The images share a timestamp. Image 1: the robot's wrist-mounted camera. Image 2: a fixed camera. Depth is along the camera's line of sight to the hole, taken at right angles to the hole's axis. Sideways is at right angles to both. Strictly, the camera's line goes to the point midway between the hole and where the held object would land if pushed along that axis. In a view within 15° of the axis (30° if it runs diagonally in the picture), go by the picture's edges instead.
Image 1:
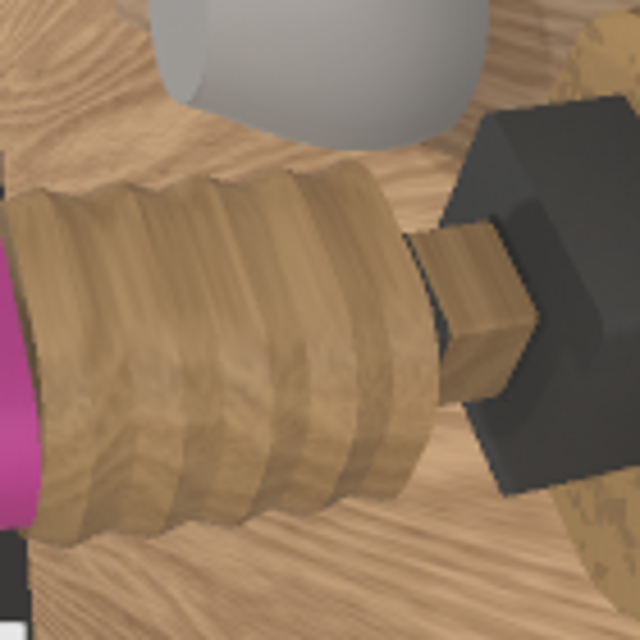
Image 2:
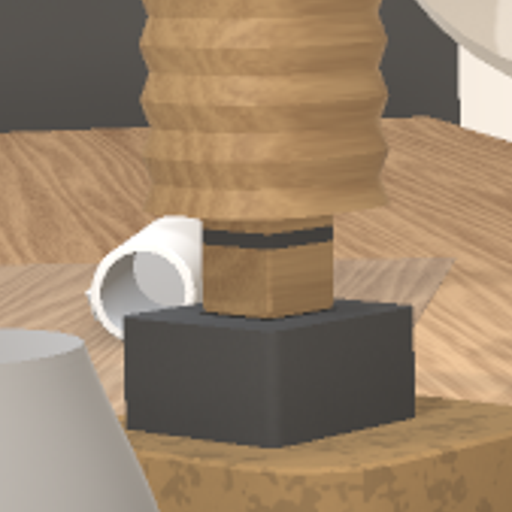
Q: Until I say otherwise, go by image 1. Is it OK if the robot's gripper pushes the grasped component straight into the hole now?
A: Yes. It's lined up and straight, so slide it straight in.

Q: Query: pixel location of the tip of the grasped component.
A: (496, 308)

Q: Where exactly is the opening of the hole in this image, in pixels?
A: (498, 308)

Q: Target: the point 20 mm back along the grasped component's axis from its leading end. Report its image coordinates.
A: (274, 343)

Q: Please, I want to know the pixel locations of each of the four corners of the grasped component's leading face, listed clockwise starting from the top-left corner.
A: (491, 221), (539, 317), (500, 393), (457, 299)

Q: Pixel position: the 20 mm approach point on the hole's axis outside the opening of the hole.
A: (277, 342)

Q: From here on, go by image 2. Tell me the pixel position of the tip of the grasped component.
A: (268, 309)

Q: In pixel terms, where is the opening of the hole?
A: (268, 311)

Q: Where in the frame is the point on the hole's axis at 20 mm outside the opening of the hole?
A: (264, 142)

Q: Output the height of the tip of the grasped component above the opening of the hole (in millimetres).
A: 0

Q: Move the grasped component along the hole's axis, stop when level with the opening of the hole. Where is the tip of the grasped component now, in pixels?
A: (268, 311)

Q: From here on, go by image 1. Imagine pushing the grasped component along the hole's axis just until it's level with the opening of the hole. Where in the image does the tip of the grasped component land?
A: (499, 307)
